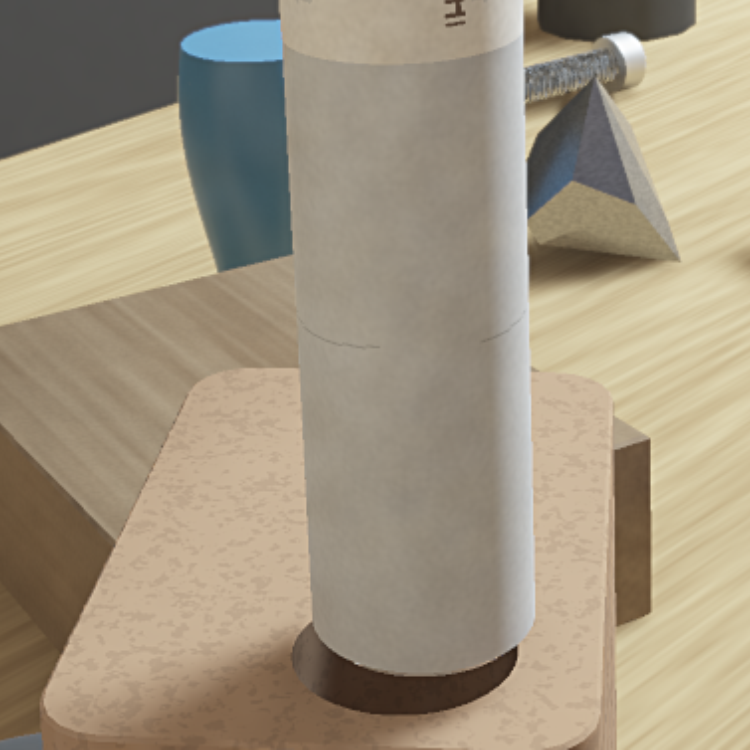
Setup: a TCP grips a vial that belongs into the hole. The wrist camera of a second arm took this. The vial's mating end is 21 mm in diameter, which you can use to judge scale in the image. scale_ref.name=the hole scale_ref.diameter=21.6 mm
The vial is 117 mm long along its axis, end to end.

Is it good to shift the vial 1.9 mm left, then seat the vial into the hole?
Yes. It's already straight, so go ahead.
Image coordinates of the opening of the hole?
(404, 650)
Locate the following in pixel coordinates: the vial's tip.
(424, 621)
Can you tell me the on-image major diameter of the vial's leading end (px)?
200
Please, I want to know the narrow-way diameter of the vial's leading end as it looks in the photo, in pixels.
106
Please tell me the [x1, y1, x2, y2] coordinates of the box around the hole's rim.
[291, 592, 518, 715]
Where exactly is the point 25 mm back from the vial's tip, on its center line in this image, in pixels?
(415, 377)
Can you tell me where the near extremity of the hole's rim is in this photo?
(406, 715)
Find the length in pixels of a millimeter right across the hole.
10.5
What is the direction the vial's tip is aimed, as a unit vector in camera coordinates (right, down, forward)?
[0.04, 0.96, 0.26]
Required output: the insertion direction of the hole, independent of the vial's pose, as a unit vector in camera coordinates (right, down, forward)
[0.04, 0.96, 0.26]
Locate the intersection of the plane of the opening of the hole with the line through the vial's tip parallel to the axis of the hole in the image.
(425, 649)
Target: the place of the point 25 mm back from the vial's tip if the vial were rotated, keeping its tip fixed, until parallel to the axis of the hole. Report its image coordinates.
(415, 377)
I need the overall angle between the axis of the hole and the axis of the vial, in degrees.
0
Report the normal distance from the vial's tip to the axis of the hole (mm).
1.9
